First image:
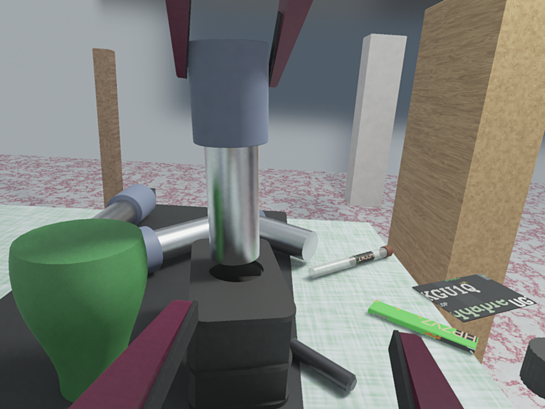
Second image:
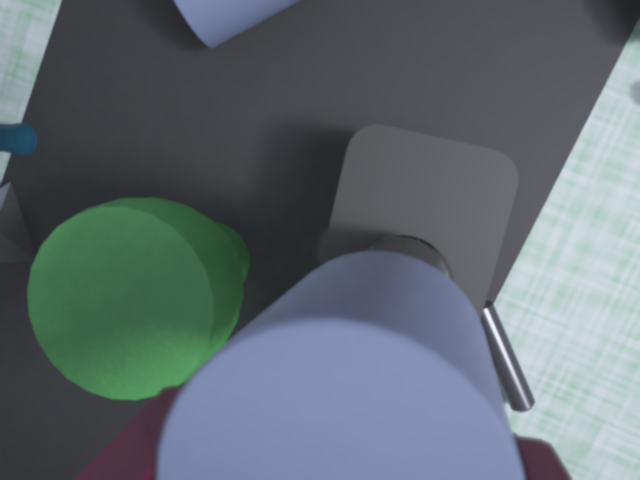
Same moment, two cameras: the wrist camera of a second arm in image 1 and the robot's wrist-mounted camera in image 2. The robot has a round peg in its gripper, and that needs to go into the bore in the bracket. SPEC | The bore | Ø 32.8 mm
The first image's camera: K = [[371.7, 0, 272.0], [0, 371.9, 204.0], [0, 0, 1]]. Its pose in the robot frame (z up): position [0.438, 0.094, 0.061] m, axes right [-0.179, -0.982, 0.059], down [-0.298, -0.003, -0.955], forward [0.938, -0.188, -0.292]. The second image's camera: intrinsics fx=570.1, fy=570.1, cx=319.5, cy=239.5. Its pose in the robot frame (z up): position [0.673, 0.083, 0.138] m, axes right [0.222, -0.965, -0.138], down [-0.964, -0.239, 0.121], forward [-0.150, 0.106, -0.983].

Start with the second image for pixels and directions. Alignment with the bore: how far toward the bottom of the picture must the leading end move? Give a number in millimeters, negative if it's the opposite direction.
2

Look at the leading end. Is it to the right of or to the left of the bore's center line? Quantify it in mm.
0 mm

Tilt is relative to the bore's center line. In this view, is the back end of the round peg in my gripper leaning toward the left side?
Yes

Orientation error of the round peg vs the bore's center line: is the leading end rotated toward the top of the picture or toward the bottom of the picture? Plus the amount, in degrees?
0 degrees
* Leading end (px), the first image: (235, 253)
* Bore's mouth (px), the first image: (236, 268)
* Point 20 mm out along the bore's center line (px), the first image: (237, 237)
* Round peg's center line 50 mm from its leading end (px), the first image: (232, 171)
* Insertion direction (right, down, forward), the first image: [-0.06, 0.95, 0.29]
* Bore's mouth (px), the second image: (401, 286)
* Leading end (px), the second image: (400, 284)
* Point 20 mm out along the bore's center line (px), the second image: (401, 300)
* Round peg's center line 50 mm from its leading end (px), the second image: (385, 331)
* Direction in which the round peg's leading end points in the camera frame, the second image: [0.20, -0.12, 0.97]
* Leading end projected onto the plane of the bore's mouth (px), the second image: (400, 279)
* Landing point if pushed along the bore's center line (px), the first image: (234, 267)

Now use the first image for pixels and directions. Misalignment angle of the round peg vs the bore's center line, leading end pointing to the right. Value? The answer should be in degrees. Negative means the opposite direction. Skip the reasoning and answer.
3
